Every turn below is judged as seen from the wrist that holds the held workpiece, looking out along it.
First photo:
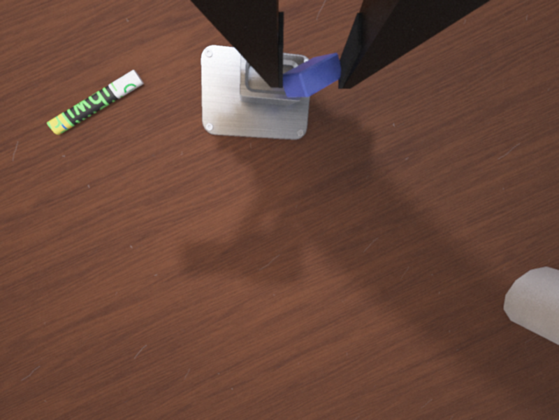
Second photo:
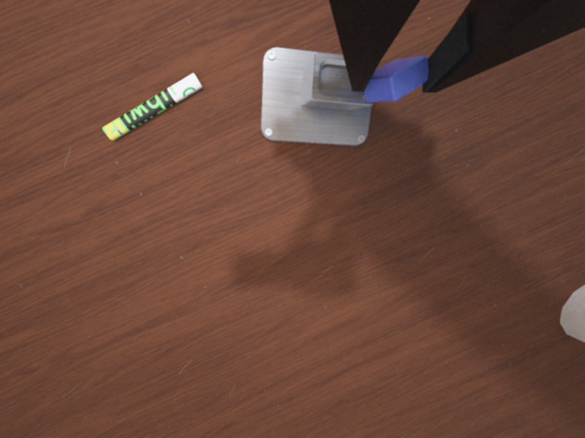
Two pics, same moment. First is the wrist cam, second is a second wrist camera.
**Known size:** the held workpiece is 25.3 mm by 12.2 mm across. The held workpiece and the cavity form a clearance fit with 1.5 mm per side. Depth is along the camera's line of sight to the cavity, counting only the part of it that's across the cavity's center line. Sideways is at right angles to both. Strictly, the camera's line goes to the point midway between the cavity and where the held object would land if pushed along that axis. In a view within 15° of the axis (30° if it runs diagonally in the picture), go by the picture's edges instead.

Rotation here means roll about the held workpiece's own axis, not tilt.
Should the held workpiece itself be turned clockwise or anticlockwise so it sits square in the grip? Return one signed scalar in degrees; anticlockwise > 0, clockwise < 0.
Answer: -25
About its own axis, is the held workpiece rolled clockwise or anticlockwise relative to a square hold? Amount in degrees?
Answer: 25° anticlockwise
